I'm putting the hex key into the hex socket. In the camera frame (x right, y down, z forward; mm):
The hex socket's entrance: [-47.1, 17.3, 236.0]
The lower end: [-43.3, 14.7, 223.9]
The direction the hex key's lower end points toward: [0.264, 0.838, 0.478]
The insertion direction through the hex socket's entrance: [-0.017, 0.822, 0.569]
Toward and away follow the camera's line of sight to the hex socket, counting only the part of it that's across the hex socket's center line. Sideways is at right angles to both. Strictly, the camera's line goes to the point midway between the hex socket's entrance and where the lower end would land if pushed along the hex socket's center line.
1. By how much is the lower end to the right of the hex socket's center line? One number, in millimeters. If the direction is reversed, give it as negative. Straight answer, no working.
+1.6
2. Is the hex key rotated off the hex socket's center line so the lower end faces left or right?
Right
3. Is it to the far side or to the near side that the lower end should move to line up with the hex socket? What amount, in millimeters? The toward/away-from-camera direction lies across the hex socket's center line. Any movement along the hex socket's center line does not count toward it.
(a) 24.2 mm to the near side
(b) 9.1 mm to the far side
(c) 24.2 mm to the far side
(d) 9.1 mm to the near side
b
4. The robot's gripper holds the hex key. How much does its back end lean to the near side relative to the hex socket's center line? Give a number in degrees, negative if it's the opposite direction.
-9
